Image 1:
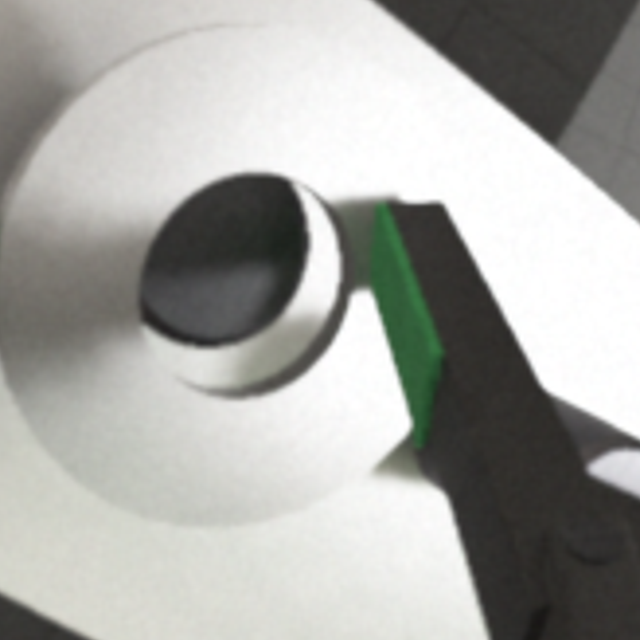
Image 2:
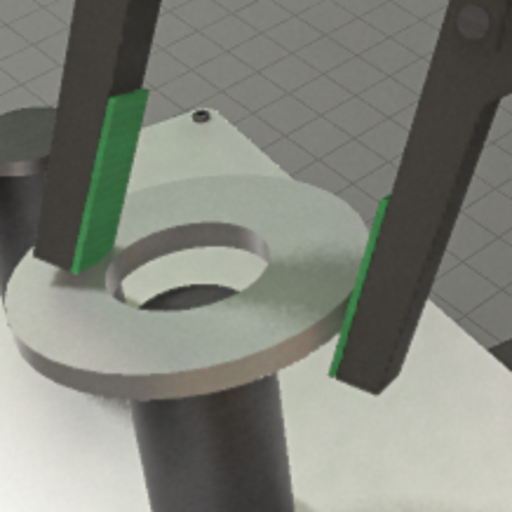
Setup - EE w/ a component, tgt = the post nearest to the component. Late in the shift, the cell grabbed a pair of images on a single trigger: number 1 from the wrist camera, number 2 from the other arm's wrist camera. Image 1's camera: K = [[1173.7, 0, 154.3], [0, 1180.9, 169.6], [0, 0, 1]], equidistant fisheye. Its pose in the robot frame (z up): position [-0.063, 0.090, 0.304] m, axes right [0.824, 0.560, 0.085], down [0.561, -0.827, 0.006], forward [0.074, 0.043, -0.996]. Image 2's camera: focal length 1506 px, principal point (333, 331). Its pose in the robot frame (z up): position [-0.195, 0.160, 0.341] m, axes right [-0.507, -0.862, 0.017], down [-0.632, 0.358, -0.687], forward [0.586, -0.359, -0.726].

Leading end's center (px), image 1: (235, 278)
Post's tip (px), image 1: (218, 250)
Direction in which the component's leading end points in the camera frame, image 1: [-0.30, -0.13, 0.94]
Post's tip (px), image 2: (192, 322)
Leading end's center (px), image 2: (192, 290)
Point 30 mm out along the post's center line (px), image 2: (166, 161)
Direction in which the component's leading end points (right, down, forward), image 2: [0.13, 0.82, 0.56]
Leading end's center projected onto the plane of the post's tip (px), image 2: (196, 312)
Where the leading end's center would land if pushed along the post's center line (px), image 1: (224, 271)
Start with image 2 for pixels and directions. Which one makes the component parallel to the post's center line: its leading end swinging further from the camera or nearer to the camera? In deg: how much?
4° further
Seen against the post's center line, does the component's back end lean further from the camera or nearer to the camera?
Further
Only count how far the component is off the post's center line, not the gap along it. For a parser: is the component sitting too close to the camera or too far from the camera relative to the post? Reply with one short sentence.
It is too far from the camera.
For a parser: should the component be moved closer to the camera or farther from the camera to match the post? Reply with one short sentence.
It should be moved closer to the camera.
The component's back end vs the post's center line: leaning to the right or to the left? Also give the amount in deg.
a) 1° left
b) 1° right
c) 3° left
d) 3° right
c
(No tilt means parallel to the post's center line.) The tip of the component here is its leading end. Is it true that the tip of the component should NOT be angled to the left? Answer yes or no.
no
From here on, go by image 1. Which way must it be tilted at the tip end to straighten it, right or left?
right
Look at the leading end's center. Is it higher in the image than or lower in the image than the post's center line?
Lower
